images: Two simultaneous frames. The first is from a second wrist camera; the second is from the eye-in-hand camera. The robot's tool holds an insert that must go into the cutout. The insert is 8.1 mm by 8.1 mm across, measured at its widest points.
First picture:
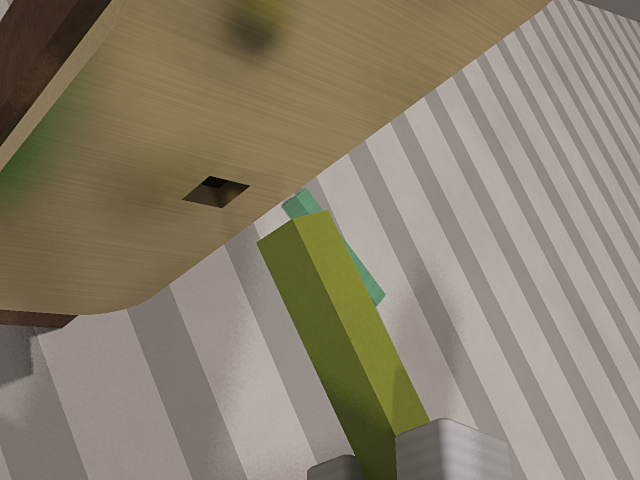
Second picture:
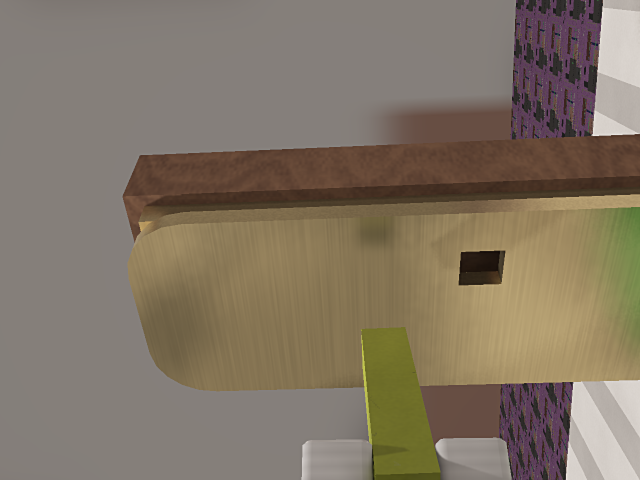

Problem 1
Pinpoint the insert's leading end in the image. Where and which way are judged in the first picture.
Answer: (292, 226)
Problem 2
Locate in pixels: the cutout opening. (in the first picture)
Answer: (216, 192)
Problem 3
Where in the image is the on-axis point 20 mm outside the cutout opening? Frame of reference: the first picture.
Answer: (233, 298)
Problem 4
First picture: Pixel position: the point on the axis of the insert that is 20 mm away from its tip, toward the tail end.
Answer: (352, 352)
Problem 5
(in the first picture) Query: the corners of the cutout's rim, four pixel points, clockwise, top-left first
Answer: (181, 199), (209, 175), (250, 185), (222, 208)
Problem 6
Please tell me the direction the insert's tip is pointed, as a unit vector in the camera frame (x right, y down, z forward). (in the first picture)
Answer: [-0.43, -0.89, 0.13]
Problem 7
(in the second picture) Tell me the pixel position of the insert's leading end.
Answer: (383, 348)
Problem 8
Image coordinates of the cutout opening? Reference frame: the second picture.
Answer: (481, 268)
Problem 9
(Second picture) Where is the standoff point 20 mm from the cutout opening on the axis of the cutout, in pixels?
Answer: (499, 339)
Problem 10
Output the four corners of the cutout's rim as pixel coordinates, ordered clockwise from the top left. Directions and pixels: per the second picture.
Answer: (460, 251), (505, 250), (501, 284), (458, 285)
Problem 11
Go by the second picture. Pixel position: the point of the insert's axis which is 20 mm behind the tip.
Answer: (392, 401)
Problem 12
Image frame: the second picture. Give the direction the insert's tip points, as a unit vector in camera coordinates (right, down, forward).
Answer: [0.02, -0.28, 0.96]
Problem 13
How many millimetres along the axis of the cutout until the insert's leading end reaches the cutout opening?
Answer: 17.5 mm
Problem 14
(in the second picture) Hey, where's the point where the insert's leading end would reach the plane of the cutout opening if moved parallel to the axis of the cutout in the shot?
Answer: (379, 286)
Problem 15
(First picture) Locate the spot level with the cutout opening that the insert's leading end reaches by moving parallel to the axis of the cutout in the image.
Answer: (271, 125)
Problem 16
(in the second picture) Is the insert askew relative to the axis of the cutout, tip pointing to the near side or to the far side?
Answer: Far side
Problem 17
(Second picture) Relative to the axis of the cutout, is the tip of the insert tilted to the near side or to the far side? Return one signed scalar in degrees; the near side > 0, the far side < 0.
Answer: -20
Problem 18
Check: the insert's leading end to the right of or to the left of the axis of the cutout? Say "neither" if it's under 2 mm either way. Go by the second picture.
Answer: Left
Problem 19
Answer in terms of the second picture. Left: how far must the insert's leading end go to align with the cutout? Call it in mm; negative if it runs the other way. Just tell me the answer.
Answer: -20.9
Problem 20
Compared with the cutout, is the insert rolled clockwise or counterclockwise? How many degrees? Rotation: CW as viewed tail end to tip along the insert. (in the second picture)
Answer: 0 deg
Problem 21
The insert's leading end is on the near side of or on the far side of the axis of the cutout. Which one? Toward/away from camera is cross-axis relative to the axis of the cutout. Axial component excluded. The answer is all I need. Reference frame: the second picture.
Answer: Far side
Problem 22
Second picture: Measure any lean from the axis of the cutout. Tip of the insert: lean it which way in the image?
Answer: Right
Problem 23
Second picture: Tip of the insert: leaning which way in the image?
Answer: Left
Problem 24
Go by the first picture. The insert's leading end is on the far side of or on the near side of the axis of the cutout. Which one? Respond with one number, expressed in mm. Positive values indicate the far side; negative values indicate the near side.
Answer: -17.9
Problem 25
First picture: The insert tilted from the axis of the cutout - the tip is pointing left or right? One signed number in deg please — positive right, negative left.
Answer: -14
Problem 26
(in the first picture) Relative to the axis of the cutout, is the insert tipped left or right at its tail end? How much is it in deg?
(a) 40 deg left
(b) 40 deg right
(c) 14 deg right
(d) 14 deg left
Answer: c
